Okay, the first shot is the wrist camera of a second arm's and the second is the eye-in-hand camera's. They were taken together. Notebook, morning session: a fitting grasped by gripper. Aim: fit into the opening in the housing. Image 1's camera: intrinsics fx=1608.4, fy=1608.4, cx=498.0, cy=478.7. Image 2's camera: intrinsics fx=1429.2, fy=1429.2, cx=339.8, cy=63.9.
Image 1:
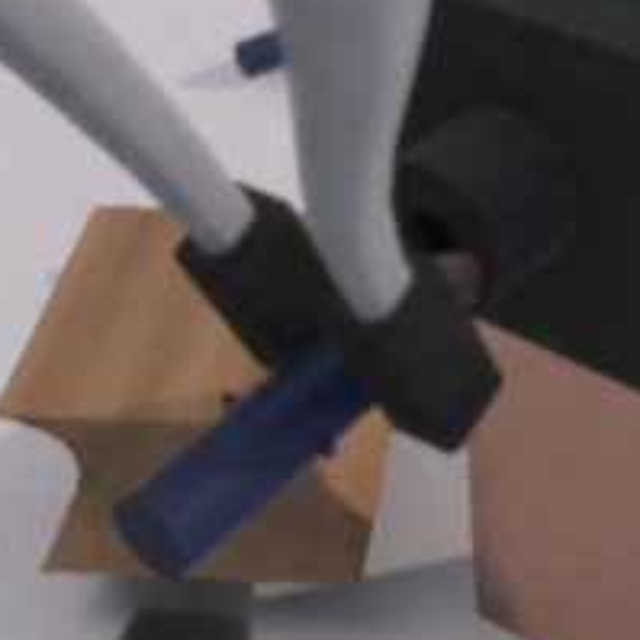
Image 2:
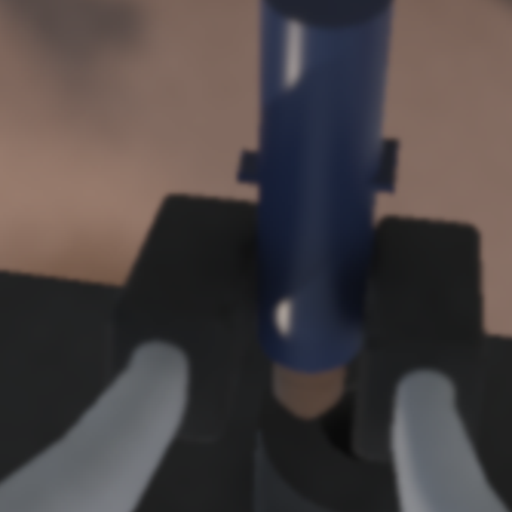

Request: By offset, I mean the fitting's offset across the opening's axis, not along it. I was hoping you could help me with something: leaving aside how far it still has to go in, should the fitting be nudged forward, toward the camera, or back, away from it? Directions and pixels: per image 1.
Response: back
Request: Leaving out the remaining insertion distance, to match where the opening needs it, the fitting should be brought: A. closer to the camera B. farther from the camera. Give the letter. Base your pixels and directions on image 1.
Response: B
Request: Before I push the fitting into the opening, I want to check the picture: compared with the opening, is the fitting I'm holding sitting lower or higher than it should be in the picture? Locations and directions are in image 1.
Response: lower
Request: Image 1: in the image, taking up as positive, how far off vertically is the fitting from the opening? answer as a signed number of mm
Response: -3.5 mm
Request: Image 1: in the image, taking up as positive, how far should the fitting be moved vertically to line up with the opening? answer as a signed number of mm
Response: +3.5 mm
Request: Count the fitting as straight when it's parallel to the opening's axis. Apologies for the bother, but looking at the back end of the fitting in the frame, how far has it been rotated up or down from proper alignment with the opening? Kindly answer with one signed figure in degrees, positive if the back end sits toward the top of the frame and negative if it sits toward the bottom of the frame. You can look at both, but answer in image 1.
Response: -3.2°
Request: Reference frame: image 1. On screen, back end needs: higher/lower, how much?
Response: Higher, 3.2°
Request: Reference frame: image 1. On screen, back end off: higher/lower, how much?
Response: Lower, 3.2°
